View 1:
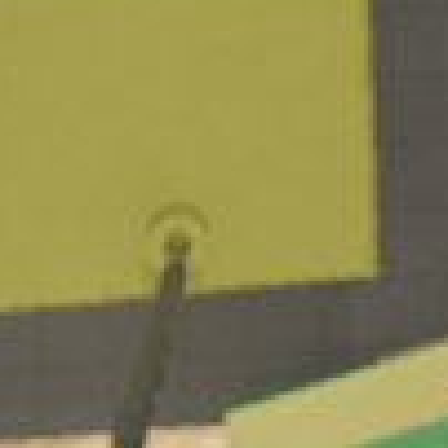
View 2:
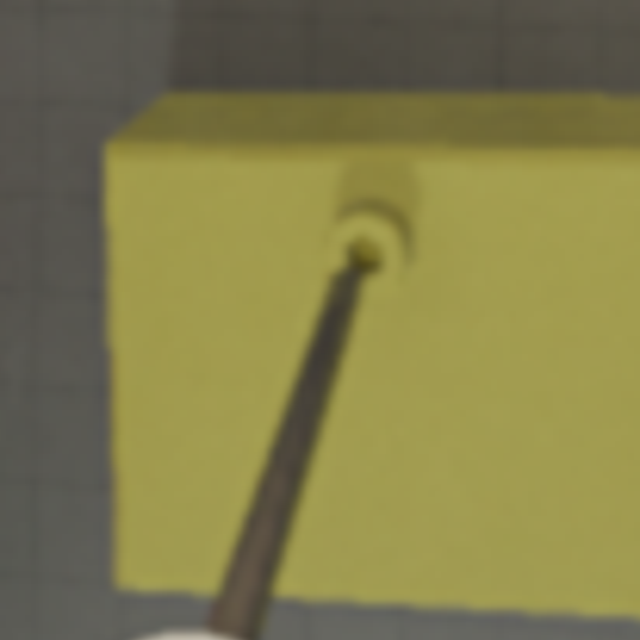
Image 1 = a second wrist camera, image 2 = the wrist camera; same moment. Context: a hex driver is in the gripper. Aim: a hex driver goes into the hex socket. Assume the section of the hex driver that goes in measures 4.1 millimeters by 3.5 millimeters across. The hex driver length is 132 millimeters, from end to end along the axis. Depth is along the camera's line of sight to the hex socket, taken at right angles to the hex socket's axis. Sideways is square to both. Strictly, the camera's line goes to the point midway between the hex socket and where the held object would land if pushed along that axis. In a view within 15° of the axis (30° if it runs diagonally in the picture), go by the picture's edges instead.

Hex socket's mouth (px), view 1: [177, 246]
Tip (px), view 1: [176, 268]
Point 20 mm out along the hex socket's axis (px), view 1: [174, 306]
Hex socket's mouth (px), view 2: [362, 258]
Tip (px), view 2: [348, 282]
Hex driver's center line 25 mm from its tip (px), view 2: [308, 401]
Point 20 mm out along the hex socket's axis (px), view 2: [317, 338]
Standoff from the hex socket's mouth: 7 mm
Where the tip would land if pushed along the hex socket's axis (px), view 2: [363, 255]
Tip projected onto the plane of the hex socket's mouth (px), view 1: [177, 248]
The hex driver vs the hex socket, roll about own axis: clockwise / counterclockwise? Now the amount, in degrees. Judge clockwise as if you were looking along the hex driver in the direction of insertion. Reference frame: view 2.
Unclear from this view: probably between 16.0 degrees clockwise and 24.0 degrees counterclockwise. I'd look again from closer, or from another side.
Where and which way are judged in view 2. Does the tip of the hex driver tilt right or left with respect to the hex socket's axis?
Left
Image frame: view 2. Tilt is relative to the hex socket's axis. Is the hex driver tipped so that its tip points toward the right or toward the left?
Its tip points toward the left.
